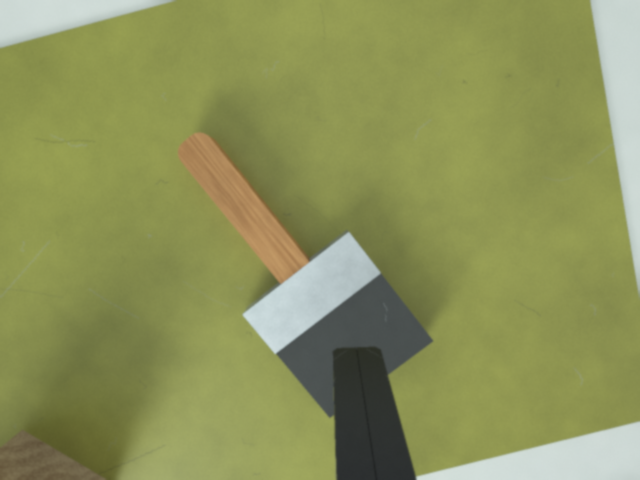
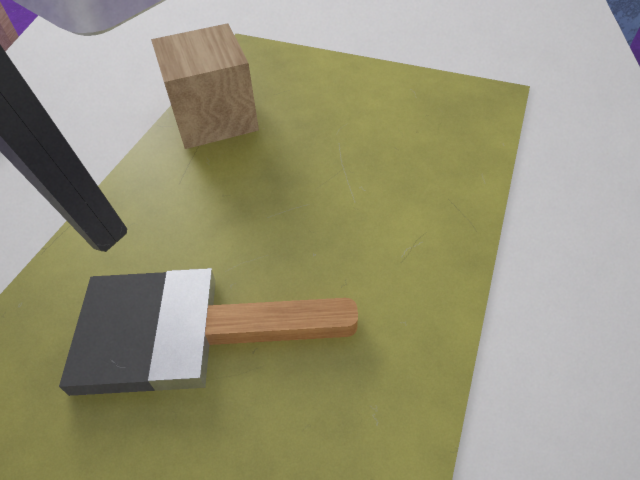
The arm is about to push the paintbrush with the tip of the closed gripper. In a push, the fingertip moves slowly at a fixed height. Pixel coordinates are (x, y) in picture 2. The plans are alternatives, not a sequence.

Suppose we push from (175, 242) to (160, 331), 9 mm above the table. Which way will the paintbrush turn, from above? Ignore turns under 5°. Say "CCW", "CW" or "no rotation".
CCW

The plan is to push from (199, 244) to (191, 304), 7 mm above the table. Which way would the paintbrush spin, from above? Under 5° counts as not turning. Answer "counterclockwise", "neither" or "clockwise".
neither

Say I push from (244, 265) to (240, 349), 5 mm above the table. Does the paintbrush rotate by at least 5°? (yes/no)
yes

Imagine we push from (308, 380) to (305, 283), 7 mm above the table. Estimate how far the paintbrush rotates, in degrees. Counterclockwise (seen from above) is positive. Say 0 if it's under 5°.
24

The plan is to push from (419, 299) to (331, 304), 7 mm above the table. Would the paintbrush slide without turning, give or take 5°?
Yes

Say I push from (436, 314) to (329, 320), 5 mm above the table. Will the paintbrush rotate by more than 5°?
No.

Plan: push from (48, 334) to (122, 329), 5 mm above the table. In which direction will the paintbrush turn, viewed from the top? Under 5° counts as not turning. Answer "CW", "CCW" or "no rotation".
no rotation

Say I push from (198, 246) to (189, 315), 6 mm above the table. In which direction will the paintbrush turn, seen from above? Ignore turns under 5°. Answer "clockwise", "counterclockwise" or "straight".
straight

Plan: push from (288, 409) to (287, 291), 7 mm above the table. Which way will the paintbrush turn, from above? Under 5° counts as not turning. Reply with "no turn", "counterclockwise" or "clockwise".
counterclockwise

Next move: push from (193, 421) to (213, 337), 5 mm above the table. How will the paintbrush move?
It slides, and turns counterclockwise by about 20° (seen from above).

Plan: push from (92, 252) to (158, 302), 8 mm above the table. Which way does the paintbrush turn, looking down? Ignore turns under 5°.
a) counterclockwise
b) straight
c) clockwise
a

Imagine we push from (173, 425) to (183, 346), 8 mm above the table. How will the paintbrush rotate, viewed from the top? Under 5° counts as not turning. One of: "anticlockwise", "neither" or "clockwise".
neither
